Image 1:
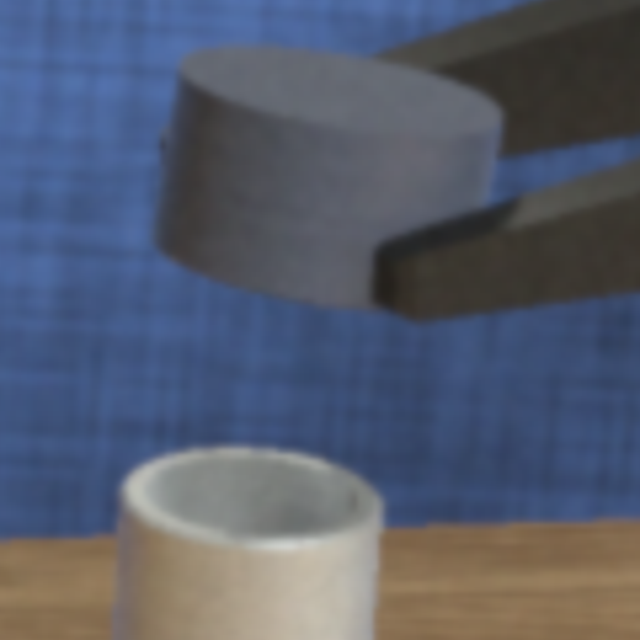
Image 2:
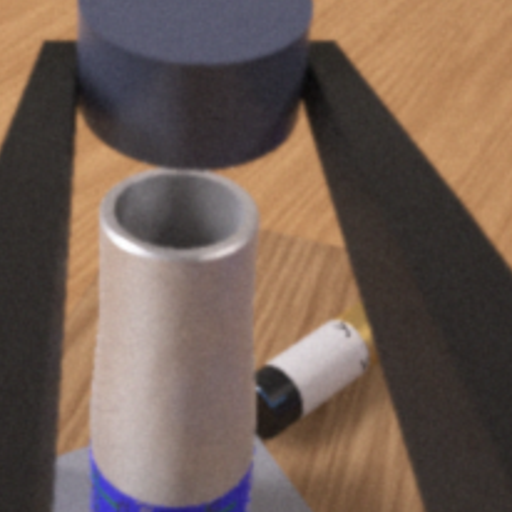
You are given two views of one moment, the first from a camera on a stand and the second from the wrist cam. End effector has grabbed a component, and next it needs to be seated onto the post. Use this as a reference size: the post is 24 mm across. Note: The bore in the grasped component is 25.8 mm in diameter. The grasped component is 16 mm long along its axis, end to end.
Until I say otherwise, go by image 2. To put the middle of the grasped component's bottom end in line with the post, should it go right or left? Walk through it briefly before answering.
Leading end at (188, 101), post at (179, 209)
Gap along the axis ≈ 21.3 mm
Pushed straight on, it lands at (184, 230)
Its miss has a component of 5.5 px right
Scale that way ≈ 6.82 px/mm
Offset = 5.5 / 6.82 = 0.8 mm
Answer: left

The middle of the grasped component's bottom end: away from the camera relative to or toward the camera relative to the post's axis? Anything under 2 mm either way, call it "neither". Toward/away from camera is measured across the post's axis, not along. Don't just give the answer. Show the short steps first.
Image 2: leading end at (188, 101), post at (179, 209)
Image 1: leading end at (311, 263), post at (251, 494)
Let g be the gap along the axis, d the offset away from image 2's camera, and s the offset to the right in image 2
s ≈ 0.8 mm
In image 2 it looks 14.5 mm out along the axis: 0.82 g + 0.57 d = 14.5
In image 1 it looks 4.0 mm across the axis (right is positive): -0.84 d - 0.54 s = 4.0
Solving: g = 21.4 mm, d = -5.3 mm
Answer: toward

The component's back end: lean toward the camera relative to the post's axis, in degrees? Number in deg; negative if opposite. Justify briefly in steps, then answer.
Leading end at (188, 101)
10 mm back along its center line: (192, 39)
If it were straight, that would be at (190, 34)
The difference has a component of 4.2 px toward the camera
At about 3.33 px/mm, that's 4.2 / 3.33 = 1.3 mm
Its back end leans asin(1.3 / 10) = 7° that way, so its leading end points away from the camera
Answer: 7
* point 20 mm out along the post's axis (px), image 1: (265, 287)
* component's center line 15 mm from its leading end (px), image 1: (338, 104)
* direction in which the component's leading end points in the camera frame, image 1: [-0.16, 0.98, 0.12]
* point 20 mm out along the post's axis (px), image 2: (183, 91)
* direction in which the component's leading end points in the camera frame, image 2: [-0.01, 0.82, 0.57]
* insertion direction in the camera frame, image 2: [0.00, 0.89, 0.46]
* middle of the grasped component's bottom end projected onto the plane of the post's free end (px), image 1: (296, 483)

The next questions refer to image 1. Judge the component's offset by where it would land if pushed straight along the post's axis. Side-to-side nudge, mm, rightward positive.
-4.0 mm

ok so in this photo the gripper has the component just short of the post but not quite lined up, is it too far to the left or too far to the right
too far to the right
